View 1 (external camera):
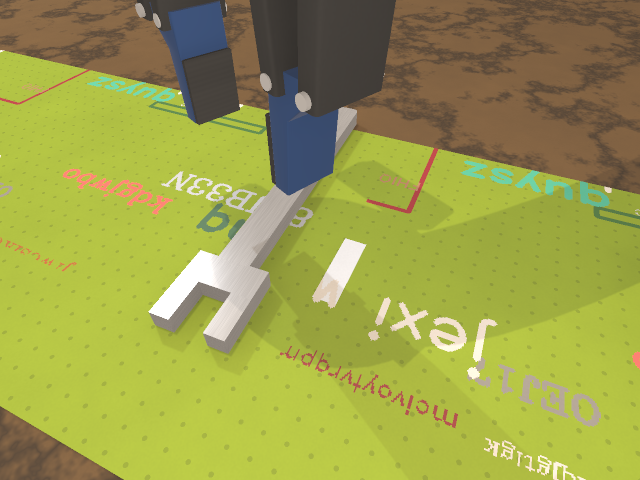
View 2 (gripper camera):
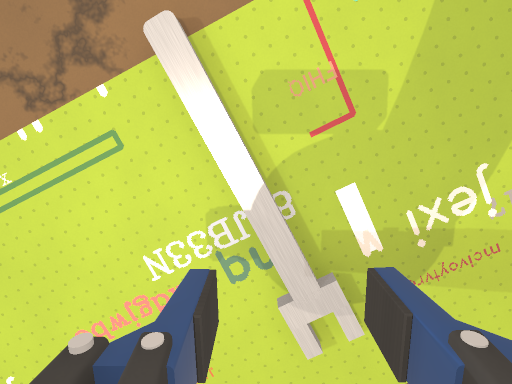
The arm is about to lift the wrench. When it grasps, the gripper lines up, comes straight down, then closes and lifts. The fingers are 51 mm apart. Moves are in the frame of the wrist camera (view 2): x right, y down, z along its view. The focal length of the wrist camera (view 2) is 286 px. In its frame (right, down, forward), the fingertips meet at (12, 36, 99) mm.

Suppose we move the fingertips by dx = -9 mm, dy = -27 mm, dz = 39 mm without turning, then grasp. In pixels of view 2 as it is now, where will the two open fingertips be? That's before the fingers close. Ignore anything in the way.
(209, 210) and (314, 209)

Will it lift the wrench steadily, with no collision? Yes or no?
Yes
